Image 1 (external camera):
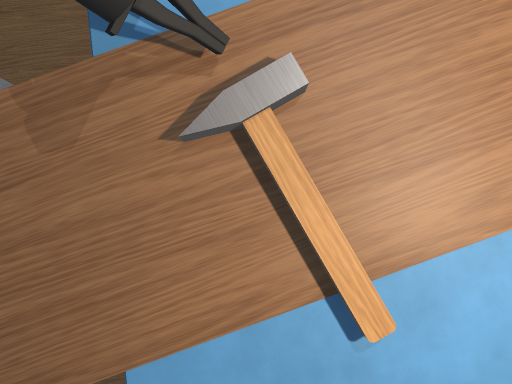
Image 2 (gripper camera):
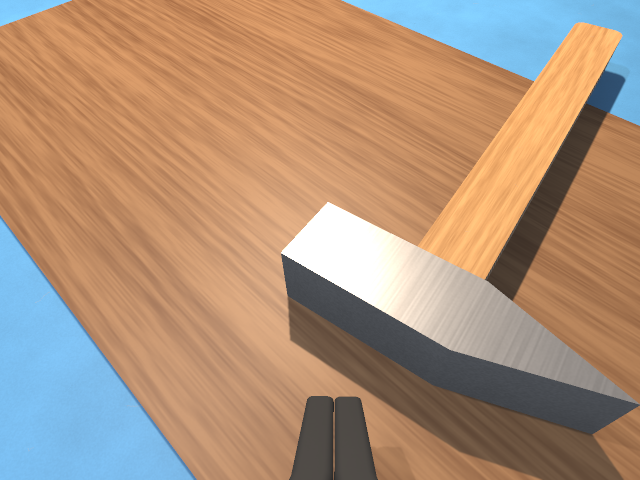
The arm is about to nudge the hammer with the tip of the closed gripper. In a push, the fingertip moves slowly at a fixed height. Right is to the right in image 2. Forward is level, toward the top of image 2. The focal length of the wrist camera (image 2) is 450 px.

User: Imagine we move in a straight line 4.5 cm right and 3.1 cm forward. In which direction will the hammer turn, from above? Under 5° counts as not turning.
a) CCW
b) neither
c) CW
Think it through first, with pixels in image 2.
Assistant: The push goes from (334, 413) to (463, 317).
In image 2, it goes mostly right.
The center of mass is at (428, 283). Projected to the push's height, it's at (433, 268).
The push's line passes below the center of mass.
Pushing right, below the center of mass, turns it counterclockwise.
Answer: a
